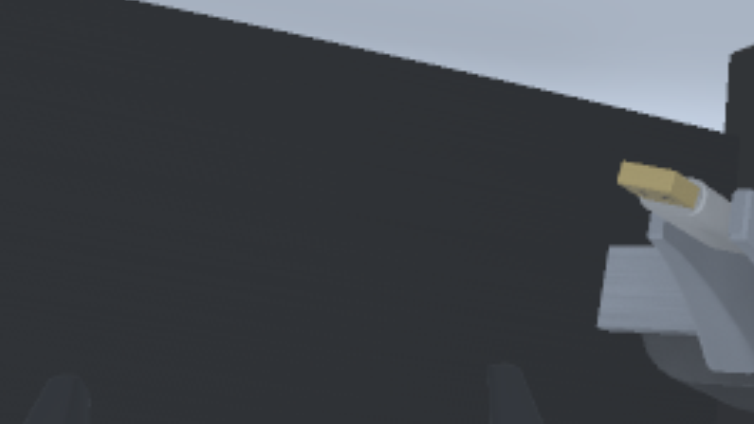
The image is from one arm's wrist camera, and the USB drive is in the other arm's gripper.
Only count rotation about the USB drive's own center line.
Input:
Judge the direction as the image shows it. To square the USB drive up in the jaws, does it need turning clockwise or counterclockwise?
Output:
counterclockwise
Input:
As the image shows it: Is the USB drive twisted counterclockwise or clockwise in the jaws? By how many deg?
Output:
clockwise, 10 degrees
